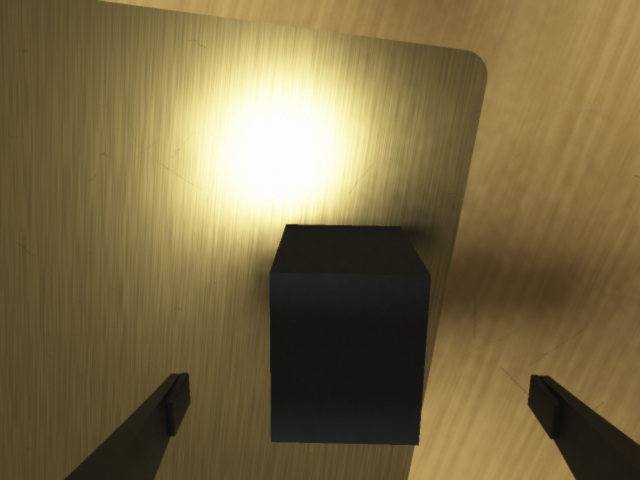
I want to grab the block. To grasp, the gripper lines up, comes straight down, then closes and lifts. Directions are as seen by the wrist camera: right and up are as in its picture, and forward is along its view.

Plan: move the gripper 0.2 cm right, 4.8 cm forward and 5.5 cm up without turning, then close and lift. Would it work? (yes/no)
no

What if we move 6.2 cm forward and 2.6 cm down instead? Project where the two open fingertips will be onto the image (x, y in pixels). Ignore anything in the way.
(226, 408) and (470, 409)

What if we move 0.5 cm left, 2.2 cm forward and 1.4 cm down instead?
(189, 409) and (488, 411)

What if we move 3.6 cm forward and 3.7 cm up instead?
(213, 261) and (490, 262)

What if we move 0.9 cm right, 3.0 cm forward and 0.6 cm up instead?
(235, 348) and (520, 349)

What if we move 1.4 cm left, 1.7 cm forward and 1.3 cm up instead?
(162, 333) and (467, 334)

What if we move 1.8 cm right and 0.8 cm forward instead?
(251, 380) and (573, 382)
